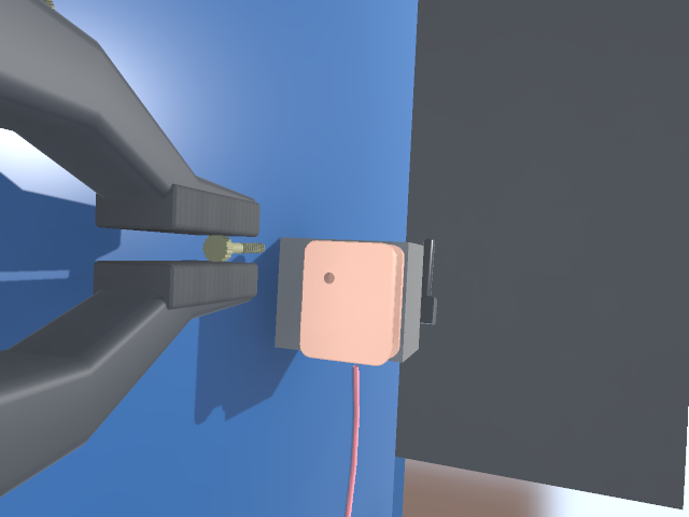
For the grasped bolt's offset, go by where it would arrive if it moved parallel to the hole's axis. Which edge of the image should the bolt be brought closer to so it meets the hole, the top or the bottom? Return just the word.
bottom
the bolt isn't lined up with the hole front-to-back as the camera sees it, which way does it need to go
forward, toward the camera
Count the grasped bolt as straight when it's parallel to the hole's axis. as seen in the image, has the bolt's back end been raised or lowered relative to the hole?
it's been lowered.
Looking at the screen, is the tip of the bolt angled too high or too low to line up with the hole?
Too high
